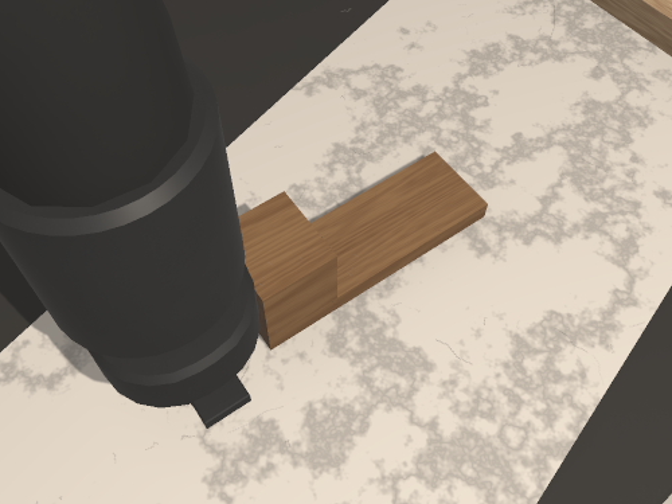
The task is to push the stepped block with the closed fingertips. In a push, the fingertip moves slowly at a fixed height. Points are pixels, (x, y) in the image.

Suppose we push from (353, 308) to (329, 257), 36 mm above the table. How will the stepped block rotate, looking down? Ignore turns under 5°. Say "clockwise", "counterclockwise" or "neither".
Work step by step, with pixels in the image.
In the image, it goes mostly up.
The center of mass is at (319, 254). Projected to the push's height, it's at (319, 234).
The push's line passes through the center of mass.
Pushing up, through the center of mass, slides it with almost no turn.
Answer: neither
